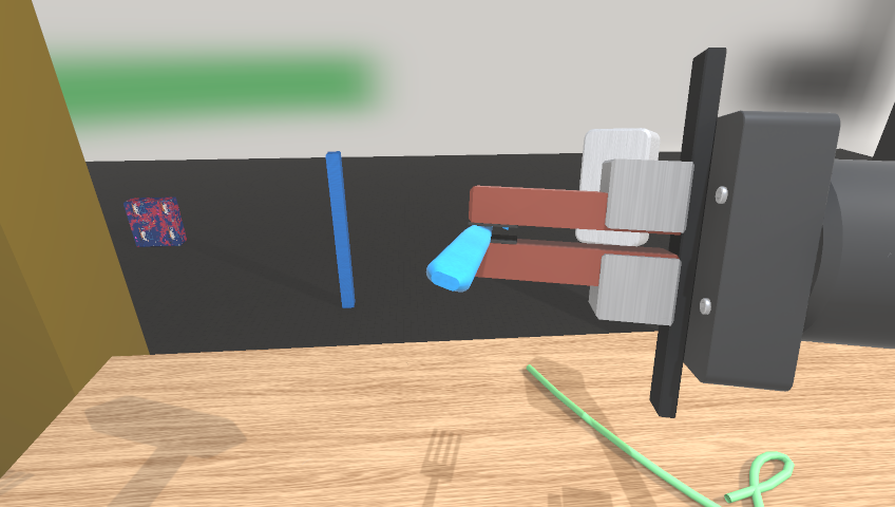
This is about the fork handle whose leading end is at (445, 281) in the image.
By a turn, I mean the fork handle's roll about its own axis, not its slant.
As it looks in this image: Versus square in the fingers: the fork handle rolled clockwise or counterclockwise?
clockwise
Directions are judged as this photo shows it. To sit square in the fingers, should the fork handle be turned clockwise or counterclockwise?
counterclockwise
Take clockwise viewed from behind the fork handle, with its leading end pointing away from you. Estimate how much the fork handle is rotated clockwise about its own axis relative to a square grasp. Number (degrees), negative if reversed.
-18
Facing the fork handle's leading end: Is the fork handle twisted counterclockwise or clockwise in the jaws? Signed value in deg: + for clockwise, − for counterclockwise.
18
